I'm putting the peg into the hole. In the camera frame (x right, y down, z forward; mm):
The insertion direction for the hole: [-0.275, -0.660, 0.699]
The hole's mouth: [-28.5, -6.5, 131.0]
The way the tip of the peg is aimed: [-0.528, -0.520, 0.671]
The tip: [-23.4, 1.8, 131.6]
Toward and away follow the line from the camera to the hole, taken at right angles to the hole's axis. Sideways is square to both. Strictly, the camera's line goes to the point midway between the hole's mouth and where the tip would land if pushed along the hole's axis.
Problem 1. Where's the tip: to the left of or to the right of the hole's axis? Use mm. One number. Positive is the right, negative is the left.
3.3

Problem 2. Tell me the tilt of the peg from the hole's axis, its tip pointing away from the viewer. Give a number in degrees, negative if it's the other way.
5

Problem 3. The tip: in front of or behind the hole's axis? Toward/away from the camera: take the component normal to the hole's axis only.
behind

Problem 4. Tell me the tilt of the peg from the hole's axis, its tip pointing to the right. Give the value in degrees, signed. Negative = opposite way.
-16
